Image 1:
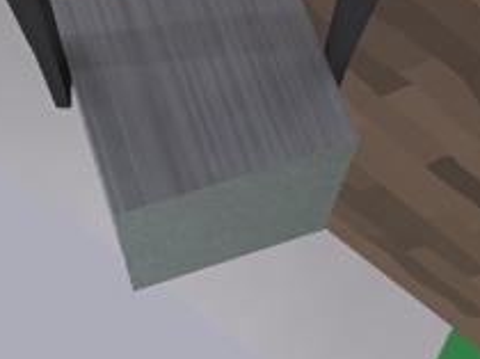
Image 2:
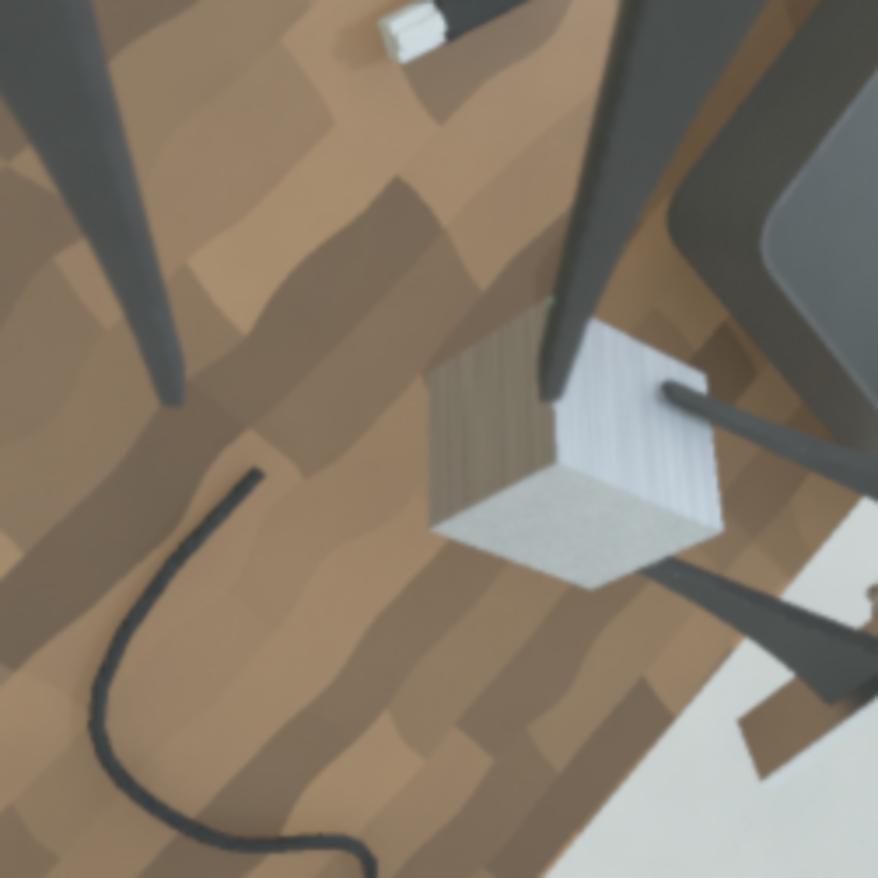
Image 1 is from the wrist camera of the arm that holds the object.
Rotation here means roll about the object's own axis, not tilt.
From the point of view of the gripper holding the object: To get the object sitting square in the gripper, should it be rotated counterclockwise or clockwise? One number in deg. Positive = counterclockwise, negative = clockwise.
-17
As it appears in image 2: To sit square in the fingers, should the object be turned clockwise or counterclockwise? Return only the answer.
counterclockwise
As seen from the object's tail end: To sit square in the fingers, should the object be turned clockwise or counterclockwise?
clockwise
